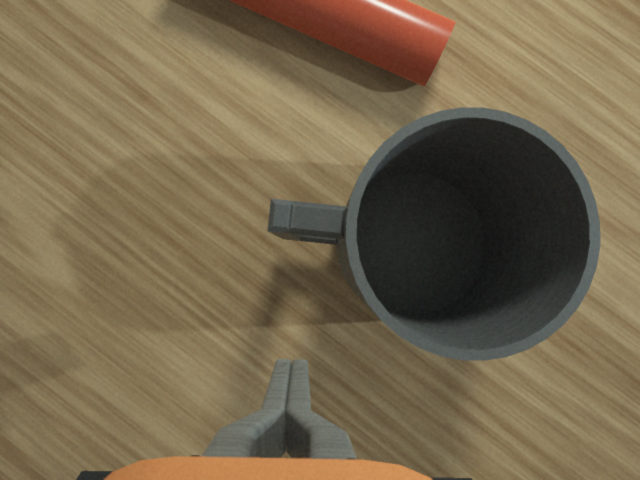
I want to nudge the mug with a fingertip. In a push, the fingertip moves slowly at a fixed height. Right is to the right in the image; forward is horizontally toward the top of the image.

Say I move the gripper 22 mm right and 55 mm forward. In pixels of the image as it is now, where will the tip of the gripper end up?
(353, 226)

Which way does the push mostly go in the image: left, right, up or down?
up

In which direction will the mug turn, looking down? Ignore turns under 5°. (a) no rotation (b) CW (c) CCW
b

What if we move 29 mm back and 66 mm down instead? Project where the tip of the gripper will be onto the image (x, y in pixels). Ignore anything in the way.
(301, 402)

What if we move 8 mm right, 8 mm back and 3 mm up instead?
(315, 408)

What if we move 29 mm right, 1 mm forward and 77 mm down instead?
(356, 338)

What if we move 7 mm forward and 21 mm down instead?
(295, 349)

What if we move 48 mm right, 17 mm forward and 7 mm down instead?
(422, 328)

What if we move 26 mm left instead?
(217, 380)

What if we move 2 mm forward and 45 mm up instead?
(279, 422)
